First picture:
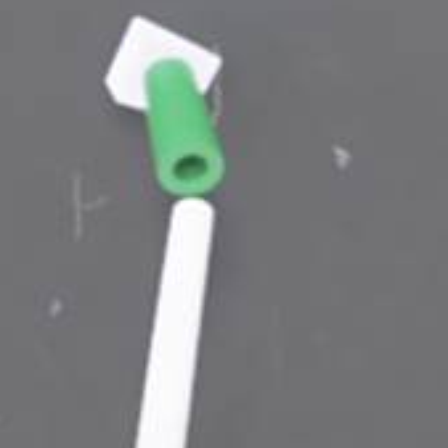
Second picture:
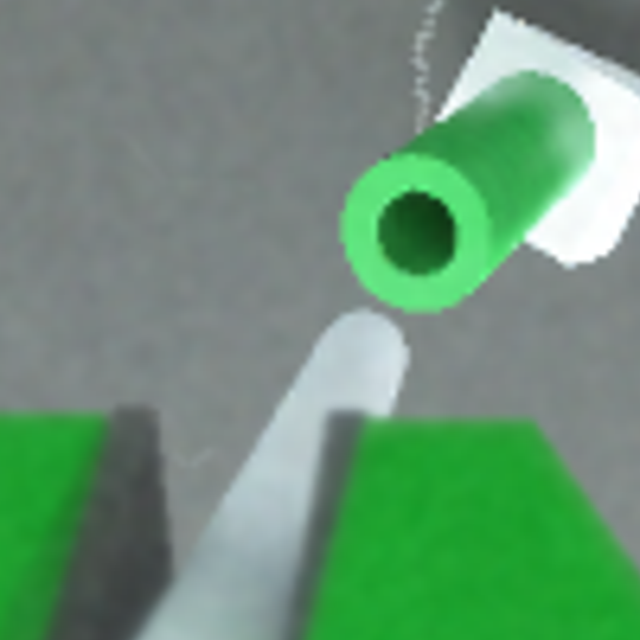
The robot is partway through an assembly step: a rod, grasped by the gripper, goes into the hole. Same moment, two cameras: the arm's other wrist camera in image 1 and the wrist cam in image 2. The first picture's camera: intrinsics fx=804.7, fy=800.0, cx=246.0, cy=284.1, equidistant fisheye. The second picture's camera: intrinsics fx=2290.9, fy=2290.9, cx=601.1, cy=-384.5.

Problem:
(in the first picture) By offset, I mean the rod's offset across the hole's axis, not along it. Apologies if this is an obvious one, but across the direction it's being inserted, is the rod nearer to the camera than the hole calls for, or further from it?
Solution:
nearer
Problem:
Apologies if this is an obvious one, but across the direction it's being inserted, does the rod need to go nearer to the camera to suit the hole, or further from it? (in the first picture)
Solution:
further
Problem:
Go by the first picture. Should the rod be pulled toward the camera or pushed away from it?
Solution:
pushed
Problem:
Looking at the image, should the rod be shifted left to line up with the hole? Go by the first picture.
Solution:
No
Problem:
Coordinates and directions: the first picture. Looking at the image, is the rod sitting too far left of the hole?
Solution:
Yes
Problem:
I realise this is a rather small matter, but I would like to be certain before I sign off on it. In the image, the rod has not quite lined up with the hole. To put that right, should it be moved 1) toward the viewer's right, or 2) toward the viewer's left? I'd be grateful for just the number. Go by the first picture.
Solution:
1
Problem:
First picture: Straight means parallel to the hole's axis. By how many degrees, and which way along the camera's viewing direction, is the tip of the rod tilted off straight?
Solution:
8° toward the camera
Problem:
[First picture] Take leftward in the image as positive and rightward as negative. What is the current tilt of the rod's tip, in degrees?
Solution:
-17°
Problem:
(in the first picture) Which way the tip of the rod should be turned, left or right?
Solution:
It should be turned to the left.
